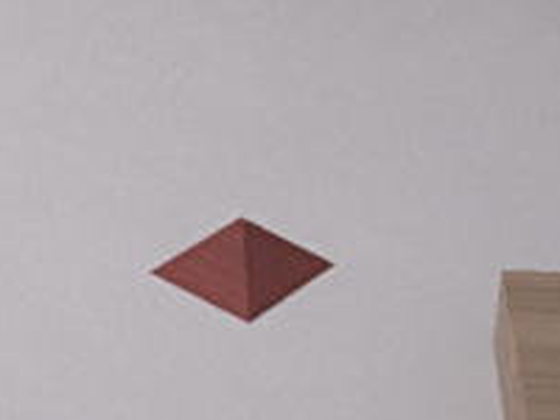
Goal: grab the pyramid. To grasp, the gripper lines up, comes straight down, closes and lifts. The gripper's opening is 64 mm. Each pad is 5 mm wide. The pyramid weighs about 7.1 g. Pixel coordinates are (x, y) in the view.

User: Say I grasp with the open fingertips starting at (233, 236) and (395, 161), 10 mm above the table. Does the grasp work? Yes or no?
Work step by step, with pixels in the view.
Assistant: Way in: a finger hits the pyramid at (235, 224).
Answer: No
